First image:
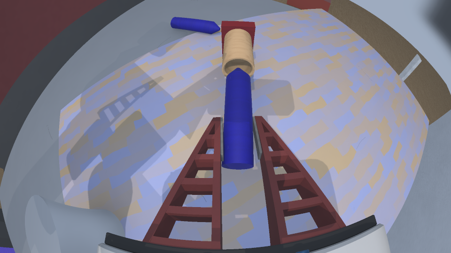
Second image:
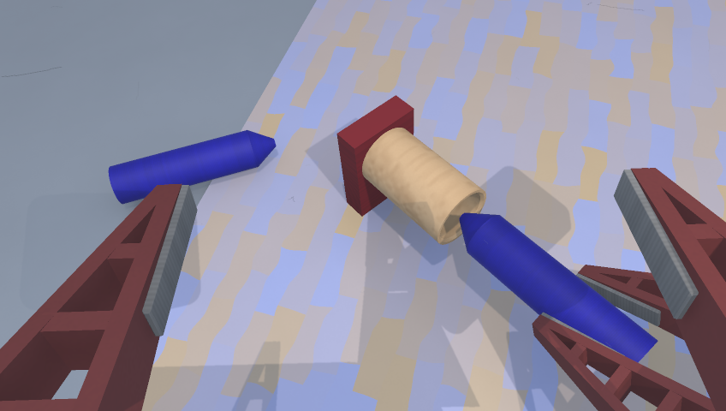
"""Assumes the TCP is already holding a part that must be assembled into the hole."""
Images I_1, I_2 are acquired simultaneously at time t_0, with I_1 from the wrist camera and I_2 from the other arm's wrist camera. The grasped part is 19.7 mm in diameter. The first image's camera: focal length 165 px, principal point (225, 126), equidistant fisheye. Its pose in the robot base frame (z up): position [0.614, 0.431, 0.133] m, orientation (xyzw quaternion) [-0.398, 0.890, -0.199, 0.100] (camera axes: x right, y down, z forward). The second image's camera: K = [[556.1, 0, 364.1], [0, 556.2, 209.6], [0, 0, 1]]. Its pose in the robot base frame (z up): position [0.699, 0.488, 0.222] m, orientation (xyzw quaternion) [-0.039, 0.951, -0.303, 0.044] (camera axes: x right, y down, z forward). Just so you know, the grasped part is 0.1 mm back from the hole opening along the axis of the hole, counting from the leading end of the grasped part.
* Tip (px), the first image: (238, 69)
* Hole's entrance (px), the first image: (238, 70)
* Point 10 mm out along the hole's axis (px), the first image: (238, 78)
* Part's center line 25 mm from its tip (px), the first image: (238, 92)
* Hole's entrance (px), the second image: (462, 217)
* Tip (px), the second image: (462, 216)
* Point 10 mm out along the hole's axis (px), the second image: (480, 233)
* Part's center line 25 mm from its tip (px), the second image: (509, 255)
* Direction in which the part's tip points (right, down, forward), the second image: [-0.64, -0.60, 0.47]
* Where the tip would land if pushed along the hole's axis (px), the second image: (462, 216)
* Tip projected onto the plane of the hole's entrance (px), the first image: (238, 69)
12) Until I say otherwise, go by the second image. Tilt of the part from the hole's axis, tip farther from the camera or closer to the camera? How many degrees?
0°
